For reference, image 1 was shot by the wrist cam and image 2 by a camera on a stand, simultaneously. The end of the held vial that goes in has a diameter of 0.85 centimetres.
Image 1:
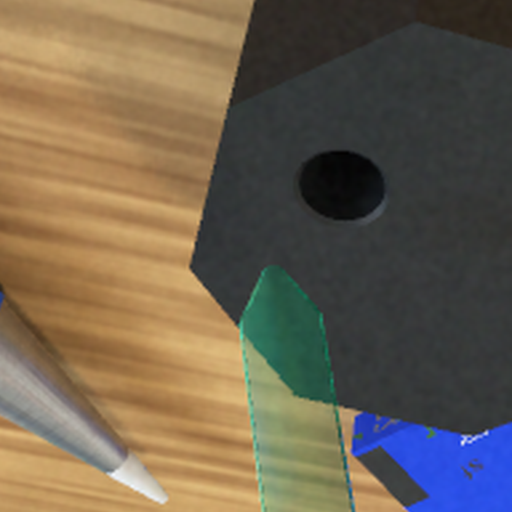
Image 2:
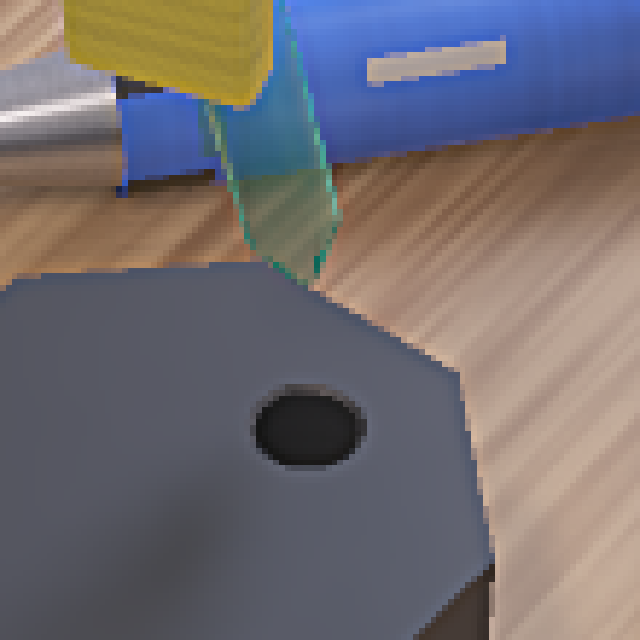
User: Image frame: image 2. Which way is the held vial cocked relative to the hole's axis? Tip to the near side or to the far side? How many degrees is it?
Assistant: 9° to the far side
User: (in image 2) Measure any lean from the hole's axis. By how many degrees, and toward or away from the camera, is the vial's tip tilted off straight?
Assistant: 9 degrees, away from the camera.
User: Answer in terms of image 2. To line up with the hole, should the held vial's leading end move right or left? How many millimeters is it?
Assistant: 0.3 mm right
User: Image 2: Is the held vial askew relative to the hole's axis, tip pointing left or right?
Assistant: right
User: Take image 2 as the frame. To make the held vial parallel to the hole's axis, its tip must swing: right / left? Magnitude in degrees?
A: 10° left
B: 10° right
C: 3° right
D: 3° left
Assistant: A
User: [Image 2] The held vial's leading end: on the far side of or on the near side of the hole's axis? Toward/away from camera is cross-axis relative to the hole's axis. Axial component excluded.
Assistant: far side
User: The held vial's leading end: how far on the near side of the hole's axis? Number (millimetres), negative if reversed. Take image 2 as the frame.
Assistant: -7.0
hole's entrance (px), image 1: (341, 189)
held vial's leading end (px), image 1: (273, 272)
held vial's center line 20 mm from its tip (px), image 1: (294, 414)
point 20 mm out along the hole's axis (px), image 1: (325, 305)
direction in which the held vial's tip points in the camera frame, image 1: [-0.20, -0.74, 0.64]
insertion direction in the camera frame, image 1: [0.00, -0.67, 0.74]
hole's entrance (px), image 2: (306, 425)
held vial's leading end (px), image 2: (306, 277)
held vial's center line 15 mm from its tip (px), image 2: (276, 168)
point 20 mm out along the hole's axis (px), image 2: (309, 261)
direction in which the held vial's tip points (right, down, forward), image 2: [0.15, 0.42, 0.90]
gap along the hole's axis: 11.4 mm
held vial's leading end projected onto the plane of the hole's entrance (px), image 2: (304, 369)
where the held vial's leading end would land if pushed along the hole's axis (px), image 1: (284, 208)
